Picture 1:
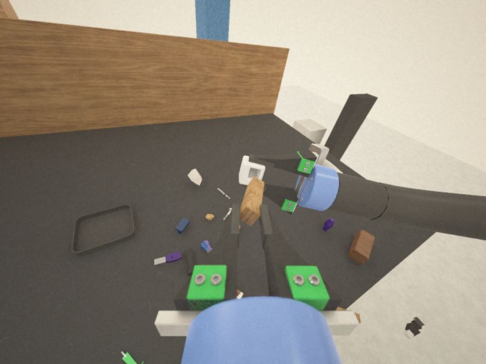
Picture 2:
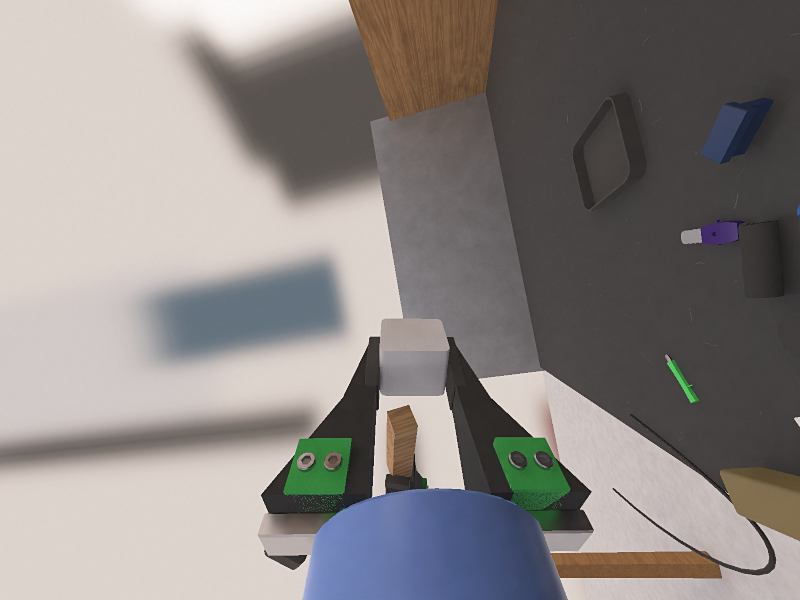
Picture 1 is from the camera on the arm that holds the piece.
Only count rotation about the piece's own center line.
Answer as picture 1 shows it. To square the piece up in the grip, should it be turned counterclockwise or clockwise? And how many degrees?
30 degrees counterclockwise
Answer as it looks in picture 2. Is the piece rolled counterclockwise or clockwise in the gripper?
counterclockwise
